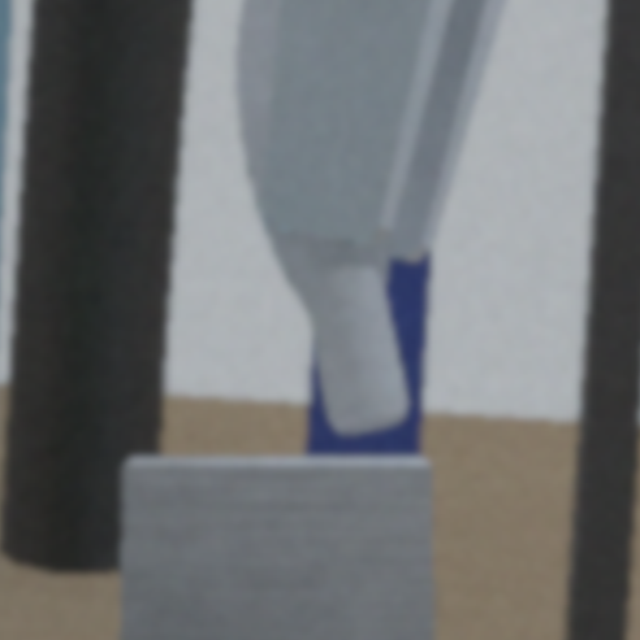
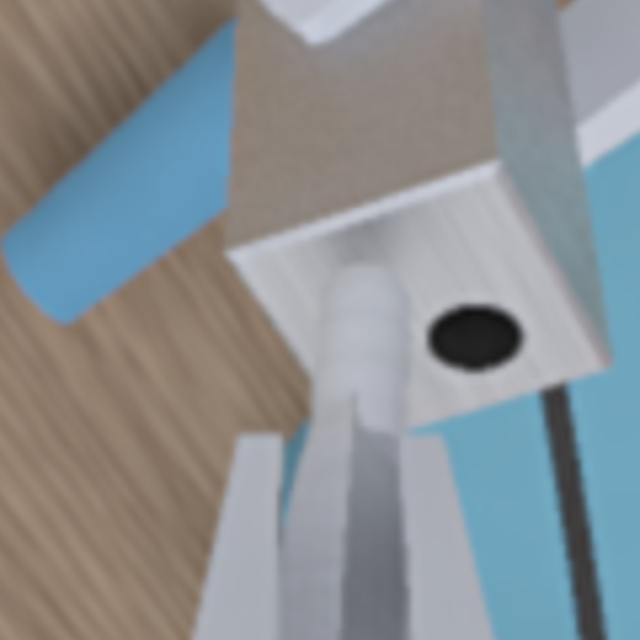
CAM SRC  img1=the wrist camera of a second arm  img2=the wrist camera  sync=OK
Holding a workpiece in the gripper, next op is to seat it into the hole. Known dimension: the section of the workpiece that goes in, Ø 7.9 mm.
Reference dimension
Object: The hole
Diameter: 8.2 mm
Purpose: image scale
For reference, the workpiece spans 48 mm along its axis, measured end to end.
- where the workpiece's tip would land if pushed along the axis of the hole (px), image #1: [371, 461]
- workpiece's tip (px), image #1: [371, 423]
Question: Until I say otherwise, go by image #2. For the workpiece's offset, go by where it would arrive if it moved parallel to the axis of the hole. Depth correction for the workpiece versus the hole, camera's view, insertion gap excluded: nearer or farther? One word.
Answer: farther
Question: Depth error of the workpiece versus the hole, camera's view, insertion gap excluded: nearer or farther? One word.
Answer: nearer
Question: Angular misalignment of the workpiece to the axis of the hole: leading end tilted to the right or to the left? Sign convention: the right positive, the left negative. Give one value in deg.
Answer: 4.2
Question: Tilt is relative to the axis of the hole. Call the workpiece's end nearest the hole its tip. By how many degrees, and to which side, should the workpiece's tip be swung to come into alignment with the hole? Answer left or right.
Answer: 4.2 degrees, left
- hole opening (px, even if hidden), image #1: [231, 459]
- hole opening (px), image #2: [475, 338]
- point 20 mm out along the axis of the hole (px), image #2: [491, 529]
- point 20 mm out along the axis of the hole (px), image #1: [234, 246]
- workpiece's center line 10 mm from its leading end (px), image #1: [350, 324]
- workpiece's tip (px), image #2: [365, 285]
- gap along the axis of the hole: 3.5 mm
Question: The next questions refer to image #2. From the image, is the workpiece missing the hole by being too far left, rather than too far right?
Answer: Yes
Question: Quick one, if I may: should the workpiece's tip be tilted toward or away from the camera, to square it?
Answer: Away
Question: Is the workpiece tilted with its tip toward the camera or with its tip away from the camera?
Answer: It's tilted 13.5° with its tip toward the camera.
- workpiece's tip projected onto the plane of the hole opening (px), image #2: [364, 254]
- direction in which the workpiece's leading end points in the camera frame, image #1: [0.19, 0.92, -0.35]
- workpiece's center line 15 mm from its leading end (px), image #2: [357, 454]
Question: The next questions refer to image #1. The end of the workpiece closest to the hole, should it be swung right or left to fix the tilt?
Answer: It should be swung left.
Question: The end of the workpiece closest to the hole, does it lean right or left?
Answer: It leans right.
